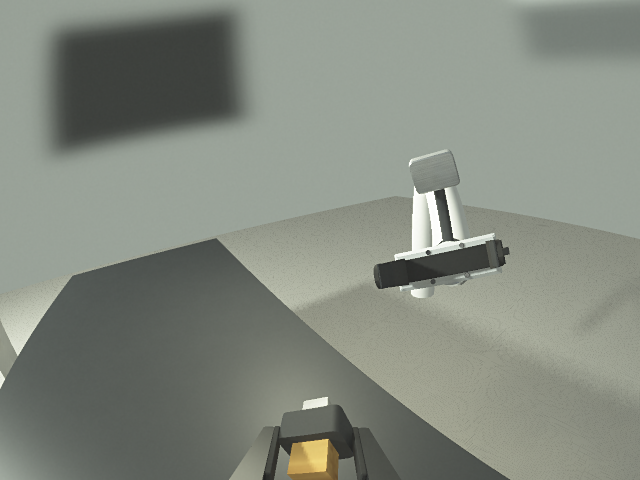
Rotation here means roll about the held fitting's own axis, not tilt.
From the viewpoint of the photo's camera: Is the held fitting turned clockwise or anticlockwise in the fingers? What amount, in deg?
anticlockwise, 21.5°
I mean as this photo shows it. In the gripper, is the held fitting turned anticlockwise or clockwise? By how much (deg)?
anticlockwise, 21.5°
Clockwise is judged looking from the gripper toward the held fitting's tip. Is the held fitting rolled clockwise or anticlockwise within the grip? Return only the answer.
anticlockwise
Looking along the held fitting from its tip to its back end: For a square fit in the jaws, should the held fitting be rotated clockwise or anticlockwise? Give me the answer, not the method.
anticlockwise
